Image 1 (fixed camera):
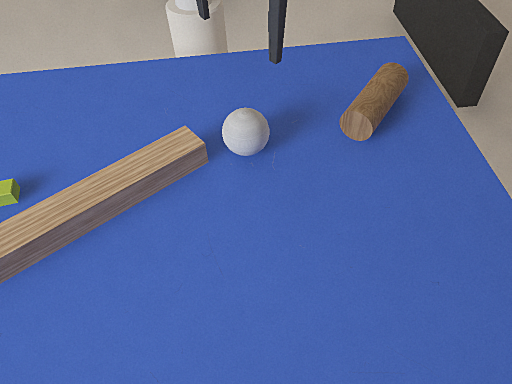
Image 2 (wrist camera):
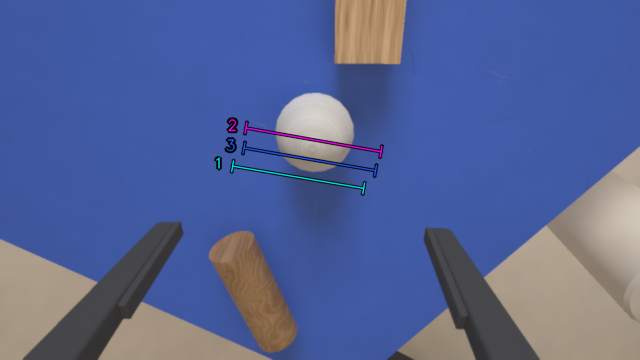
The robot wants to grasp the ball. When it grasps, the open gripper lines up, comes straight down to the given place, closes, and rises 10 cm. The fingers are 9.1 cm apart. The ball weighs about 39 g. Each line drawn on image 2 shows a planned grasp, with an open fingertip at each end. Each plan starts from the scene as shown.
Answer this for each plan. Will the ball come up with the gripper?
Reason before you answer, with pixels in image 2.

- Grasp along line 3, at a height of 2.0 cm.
Open fingertips: (244, 147) and (375, 170)
Way in: clear.
The fingers overlap it by 2.2 cm from their tips.
They meet a corner or a slope.
That's too steep for friction to hold.
Answer: No

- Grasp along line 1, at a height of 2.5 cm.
Open fingertips: (232, 166) and (363, 188)
Way in: clear.
Between the pads: nothing. They close 0.5 cm to the side of it.
Answer: No
